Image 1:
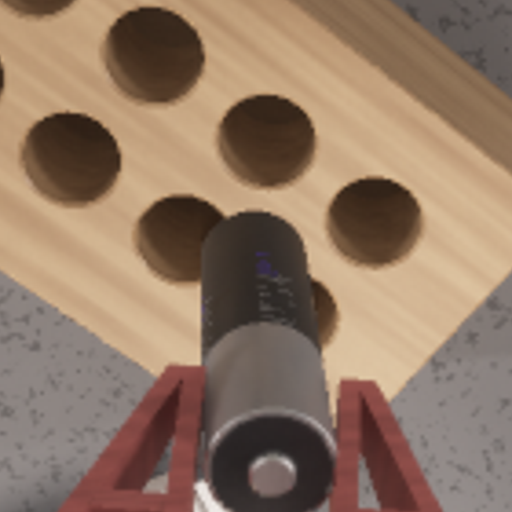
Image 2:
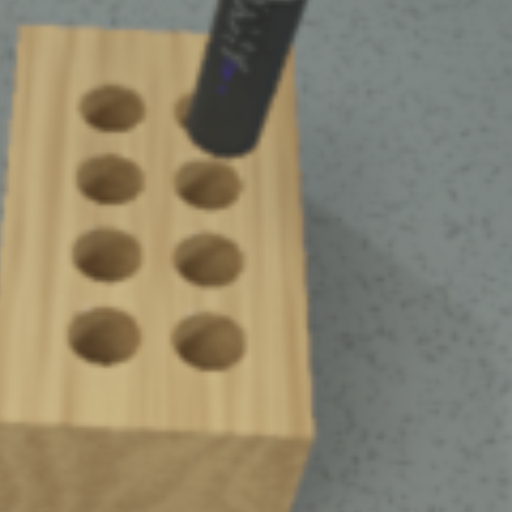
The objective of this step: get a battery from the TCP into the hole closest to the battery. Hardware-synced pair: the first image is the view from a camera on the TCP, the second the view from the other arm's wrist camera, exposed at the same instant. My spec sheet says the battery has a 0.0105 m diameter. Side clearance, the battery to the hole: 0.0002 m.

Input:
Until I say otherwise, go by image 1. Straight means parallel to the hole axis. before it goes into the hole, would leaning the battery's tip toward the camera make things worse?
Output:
no
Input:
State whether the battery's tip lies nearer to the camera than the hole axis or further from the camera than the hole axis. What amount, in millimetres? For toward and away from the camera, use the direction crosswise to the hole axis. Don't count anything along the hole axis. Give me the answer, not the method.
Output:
1.9 mm further
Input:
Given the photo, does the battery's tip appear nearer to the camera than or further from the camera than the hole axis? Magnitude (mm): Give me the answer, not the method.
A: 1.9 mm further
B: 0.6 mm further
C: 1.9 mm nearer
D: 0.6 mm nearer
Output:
A
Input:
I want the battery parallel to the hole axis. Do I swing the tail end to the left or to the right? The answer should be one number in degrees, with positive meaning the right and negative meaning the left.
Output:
-5
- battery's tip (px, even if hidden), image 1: (253, 258)
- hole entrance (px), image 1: (267, 142)
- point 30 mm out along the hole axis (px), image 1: (252, 253)
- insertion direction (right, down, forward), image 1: [-0.05, -0.47, 0.88]
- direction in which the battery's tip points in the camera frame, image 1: [-0.14, -0.43, 0.89]
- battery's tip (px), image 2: (222, 131)
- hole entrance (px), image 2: (209, 258)
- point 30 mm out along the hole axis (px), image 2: (236, 109)
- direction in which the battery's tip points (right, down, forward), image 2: [-0.10, 0.44, 0.89]
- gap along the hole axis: 27.1 mm
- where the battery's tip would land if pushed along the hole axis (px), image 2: (199, 263)
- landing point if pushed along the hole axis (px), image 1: (266, 158)
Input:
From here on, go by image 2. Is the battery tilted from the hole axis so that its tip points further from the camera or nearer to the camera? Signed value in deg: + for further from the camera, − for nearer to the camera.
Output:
2
